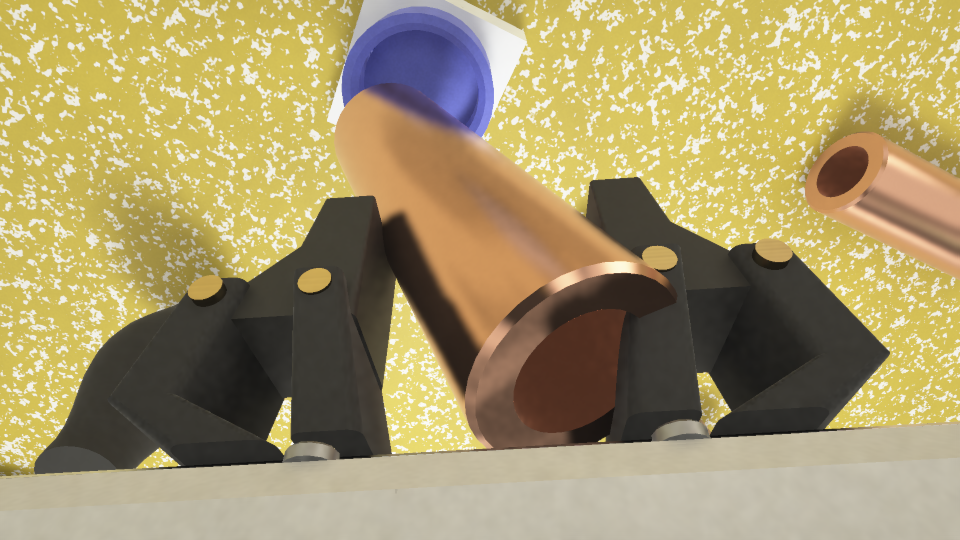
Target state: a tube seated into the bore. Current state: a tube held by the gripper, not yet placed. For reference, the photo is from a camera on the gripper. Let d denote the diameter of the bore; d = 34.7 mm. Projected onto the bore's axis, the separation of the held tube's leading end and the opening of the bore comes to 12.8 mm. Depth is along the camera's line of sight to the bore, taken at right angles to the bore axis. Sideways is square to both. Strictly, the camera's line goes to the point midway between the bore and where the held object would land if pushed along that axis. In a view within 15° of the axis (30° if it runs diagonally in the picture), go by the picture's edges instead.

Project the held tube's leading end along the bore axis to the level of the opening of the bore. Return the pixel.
(397,127)

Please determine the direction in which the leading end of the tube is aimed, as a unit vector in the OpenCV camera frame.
[-0.37, -0.49, 0.79]

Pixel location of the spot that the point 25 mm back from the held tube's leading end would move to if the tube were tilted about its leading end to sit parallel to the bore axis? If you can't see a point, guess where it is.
(377,174)

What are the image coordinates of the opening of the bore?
(418,96)

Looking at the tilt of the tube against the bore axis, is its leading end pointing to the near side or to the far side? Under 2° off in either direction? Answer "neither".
Far side

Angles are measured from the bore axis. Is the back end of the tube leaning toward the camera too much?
Yes

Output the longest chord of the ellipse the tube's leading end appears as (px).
112

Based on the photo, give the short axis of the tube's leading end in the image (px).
109

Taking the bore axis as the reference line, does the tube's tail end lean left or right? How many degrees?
19° right

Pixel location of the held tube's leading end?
(391,141)

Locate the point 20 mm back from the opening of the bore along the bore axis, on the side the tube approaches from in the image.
(411,115)

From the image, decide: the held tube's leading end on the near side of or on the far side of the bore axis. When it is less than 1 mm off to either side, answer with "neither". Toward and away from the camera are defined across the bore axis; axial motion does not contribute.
Far side

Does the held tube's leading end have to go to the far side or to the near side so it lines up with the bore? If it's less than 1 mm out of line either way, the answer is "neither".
Near side

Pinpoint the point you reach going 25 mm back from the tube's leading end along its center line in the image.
(416,171)

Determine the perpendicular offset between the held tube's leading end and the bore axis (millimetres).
11
